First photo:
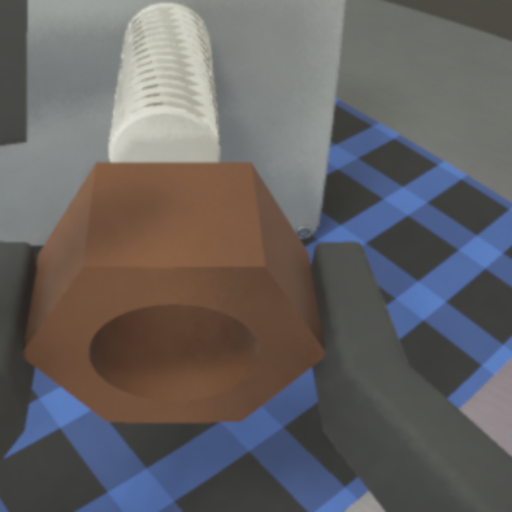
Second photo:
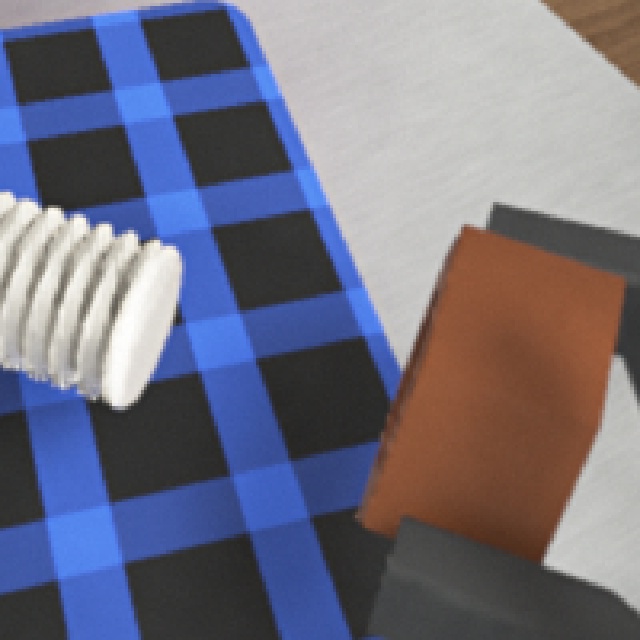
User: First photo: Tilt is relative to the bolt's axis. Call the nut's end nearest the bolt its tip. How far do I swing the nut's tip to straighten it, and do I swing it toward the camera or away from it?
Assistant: 3°, away from the camera
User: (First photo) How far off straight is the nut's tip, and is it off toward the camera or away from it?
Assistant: 3°, toward the camera
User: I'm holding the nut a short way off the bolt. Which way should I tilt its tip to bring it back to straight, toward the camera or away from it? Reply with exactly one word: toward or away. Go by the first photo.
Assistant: away
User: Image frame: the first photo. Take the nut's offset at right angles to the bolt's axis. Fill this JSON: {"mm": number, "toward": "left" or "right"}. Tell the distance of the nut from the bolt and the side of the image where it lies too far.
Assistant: {"mm": 2, "toward": "right"}
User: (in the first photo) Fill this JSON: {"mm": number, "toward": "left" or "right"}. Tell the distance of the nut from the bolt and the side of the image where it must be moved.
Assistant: {"mm": 2, "toward": "left"}
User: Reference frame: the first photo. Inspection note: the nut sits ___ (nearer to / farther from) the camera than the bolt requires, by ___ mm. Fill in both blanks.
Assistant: Nearer to, 6 mm
